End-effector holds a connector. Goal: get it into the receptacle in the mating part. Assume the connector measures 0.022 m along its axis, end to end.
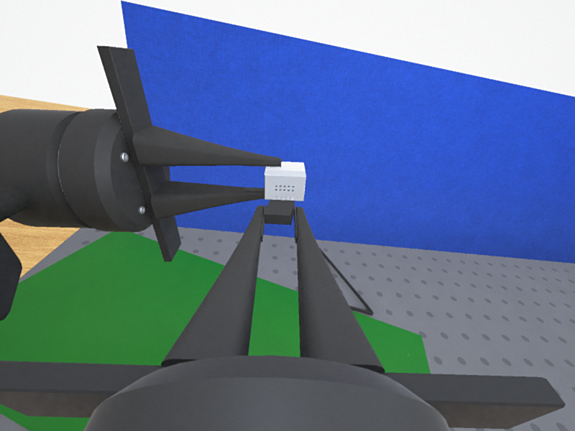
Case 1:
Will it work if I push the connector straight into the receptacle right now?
No. Swing the connector's rear end 9° to the right, pivoting on its leading end. Roll it 5° clockwise, as seen from its rear end. Move the connector 2.7 mm nearer to the camera. Then guide it straight in.

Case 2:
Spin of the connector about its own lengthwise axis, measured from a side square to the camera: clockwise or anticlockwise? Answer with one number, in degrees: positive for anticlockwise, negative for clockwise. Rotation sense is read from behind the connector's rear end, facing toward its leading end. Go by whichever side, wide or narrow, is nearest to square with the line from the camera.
19

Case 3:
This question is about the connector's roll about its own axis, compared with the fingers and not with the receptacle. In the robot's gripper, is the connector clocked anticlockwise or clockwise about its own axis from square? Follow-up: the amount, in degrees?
anticlockwise, 5°

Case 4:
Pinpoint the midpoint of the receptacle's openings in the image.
(284, 188)

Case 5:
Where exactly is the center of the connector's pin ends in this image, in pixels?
(284, 198)

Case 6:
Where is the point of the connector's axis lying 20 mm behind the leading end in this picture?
(278, 217)

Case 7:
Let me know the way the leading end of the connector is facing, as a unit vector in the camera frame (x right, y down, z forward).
[0.17, -0.51, 0.84]

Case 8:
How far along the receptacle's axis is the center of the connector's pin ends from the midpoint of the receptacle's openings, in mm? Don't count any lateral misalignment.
8.1 mm

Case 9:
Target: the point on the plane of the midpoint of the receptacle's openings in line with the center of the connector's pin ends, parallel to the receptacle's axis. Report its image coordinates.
(284, 192)
